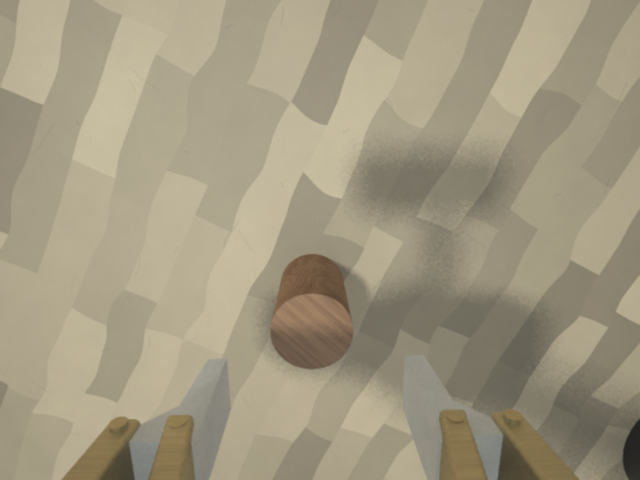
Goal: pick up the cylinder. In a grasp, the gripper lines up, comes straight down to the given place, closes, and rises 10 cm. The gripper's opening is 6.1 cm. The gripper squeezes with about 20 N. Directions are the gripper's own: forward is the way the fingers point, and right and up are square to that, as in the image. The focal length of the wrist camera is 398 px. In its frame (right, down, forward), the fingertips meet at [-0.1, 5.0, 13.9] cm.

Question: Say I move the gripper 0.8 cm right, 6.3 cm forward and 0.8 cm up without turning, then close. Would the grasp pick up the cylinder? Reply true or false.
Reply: true
